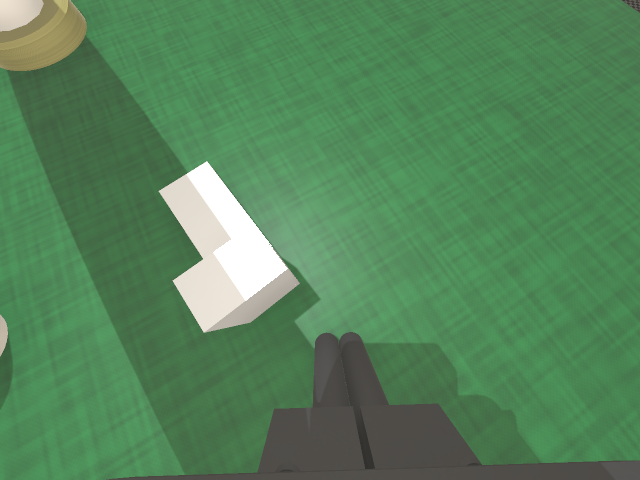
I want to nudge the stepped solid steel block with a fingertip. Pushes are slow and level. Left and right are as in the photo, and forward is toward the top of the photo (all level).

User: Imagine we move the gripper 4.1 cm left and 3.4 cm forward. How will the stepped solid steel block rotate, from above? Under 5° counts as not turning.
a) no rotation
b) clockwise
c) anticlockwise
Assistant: a
